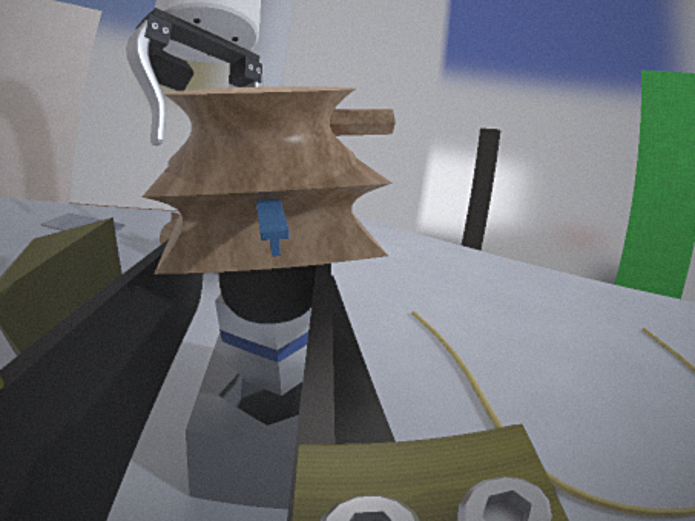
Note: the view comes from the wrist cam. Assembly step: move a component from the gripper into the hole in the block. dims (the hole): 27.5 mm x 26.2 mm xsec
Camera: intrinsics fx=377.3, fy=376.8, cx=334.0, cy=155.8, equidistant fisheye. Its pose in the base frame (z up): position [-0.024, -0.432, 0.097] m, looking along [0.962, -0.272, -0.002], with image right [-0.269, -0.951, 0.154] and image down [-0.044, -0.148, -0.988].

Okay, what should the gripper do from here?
Swing the component's tail end 10° to the right and 11° further from the camera, pivoting on its tip. Twist it 7° clockwise, as seen from its tail end. Move the component 1.7 mm to the left and 1.0 mm further from the camera. Then push it straight in.
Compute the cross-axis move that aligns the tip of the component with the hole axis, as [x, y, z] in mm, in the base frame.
[1.3, 1.5, 0.0]
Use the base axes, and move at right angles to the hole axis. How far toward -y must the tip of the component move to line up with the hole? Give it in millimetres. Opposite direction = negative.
-1.5
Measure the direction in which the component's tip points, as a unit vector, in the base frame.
[0.15, -0.20, -0.97]
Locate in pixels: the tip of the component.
[277, 373]
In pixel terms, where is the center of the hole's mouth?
[269, 393]
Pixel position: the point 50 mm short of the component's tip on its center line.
[263, 200]
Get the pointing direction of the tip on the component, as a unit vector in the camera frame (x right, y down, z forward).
[0.00, 0.98, 0.20]
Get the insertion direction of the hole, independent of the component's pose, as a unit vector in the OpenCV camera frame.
[-0.15, 0.99, 0.00]
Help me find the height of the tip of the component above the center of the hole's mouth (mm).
8.2 mm
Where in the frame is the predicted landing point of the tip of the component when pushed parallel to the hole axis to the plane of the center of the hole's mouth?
[274, 396]
